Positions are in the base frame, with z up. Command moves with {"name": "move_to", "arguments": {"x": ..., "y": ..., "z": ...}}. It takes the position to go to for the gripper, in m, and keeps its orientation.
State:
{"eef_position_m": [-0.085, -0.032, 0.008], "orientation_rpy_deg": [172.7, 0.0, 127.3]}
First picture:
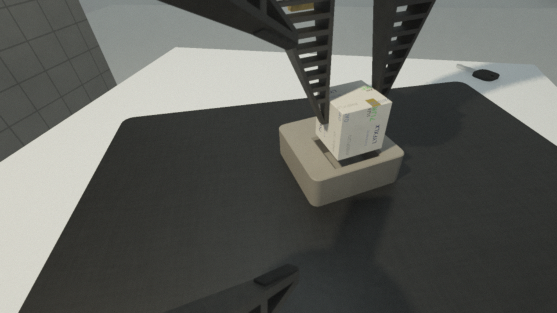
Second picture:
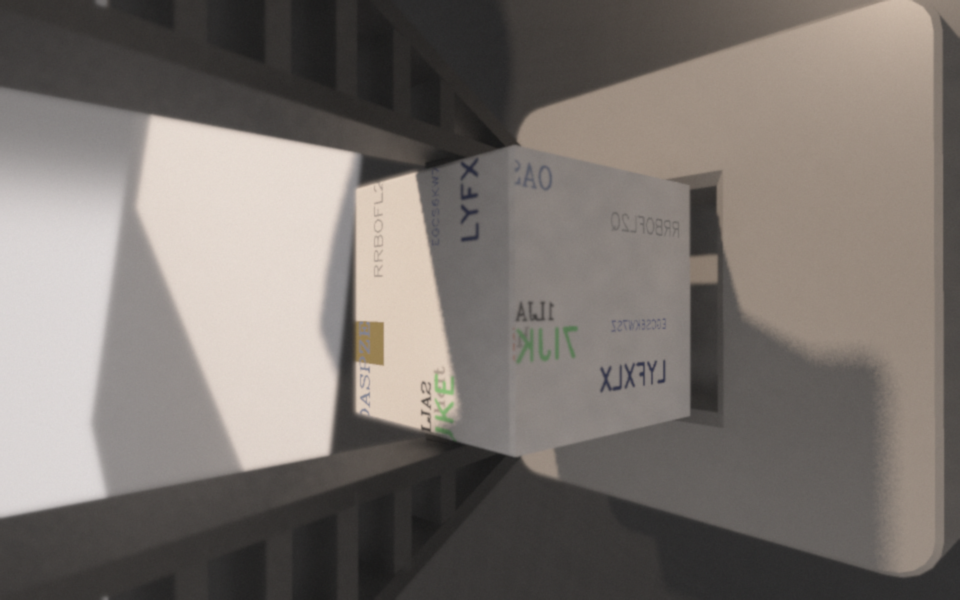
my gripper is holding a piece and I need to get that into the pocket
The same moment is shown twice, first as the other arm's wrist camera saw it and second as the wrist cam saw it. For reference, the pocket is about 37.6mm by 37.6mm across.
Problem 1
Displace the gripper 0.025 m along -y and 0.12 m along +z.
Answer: {"name": "move_to", "arguments": {"x": -0.085, "y": -0.057, "z": 0.128}}
